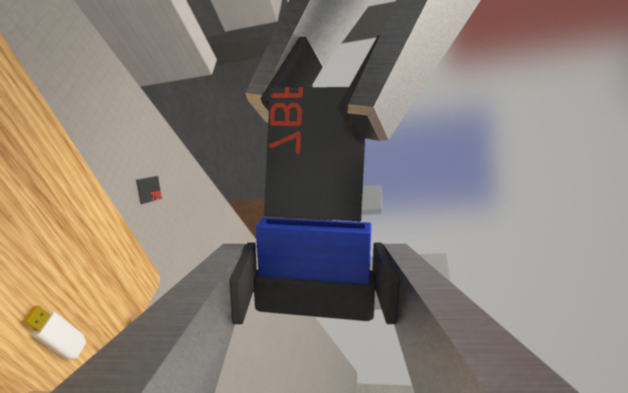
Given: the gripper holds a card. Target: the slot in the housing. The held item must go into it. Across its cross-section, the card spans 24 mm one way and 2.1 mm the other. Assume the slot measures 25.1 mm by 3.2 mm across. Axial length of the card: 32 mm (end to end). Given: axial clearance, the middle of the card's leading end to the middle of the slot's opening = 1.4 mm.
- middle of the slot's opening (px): [313, 223]
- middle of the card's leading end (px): [312, 218]
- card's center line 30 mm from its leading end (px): [318, 96]
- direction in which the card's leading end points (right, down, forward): [-0.05, 1.00, 0.00]
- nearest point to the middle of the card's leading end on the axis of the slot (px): [313, 218]
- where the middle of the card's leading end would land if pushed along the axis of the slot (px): [312, 224]
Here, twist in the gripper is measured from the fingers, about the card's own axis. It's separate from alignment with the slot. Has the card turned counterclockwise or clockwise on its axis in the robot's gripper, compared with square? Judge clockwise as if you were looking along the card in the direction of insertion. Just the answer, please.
counterclockwise
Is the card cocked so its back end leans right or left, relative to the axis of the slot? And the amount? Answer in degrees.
right, 3.6 deg
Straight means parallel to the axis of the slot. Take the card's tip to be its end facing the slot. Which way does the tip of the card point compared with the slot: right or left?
Left
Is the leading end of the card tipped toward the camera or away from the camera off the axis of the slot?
toward
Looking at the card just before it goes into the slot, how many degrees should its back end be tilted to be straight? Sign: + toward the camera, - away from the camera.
+18.1°
